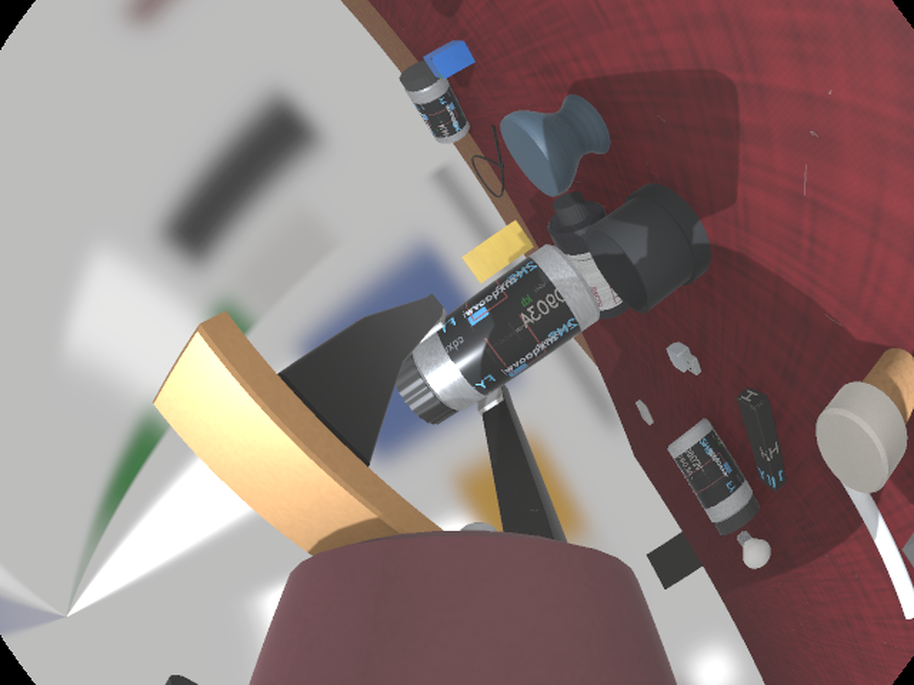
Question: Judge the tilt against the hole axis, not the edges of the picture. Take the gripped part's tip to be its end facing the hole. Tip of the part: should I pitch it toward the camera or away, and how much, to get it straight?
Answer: Away, 3°

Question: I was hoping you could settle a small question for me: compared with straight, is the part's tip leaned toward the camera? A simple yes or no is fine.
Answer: Yes

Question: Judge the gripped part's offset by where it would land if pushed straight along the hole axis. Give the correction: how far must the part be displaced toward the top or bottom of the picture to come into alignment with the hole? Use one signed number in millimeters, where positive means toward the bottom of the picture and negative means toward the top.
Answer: +7 mm
